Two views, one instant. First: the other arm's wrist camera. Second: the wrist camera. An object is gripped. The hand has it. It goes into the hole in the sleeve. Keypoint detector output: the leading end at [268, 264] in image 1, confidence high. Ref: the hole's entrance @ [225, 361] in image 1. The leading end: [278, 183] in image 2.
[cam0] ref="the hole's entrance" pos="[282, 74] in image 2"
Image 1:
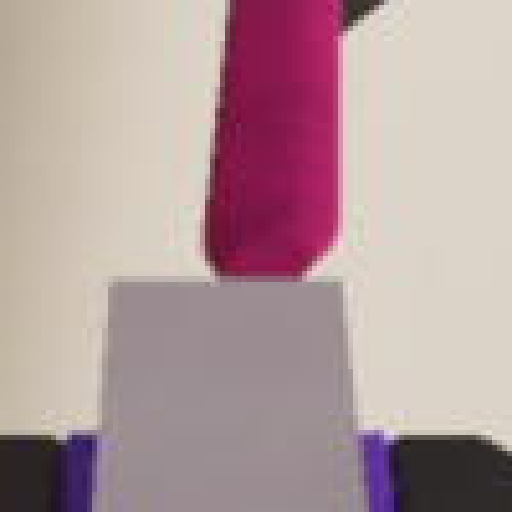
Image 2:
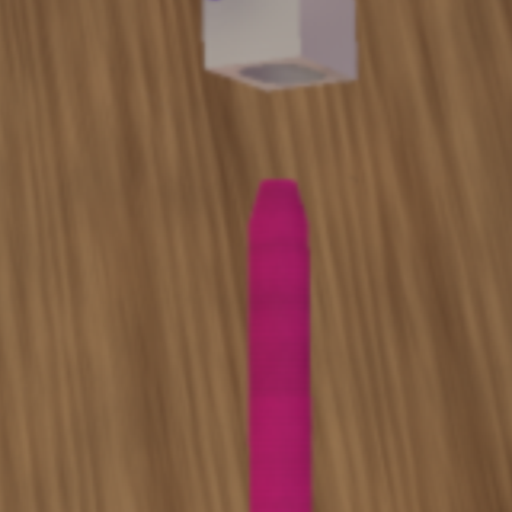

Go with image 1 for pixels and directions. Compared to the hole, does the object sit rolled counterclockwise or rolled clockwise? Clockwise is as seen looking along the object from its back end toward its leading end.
clockwise

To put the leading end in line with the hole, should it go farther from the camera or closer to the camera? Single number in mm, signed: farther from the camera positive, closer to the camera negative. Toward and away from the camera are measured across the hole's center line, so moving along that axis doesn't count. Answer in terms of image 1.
0
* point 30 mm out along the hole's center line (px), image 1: [221, 128]
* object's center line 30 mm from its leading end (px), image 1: [280, 61]
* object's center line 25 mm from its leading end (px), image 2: [280, 472]
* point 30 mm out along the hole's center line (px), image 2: [293, 408]
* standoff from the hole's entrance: 10 mm
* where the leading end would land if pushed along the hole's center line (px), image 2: [274, 69]
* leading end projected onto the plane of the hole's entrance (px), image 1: [273, 354]

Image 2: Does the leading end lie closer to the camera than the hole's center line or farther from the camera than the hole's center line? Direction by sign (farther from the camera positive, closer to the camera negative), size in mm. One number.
-3

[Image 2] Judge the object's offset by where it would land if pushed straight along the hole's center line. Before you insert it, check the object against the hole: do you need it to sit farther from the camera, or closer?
Farther

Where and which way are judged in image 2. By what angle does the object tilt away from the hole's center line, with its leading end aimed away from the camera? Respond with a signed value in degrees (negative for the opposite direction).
2.7

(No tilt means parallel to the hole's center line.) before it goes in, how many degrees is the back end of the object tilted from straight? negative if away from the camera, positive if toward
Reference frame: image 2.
+2.7°
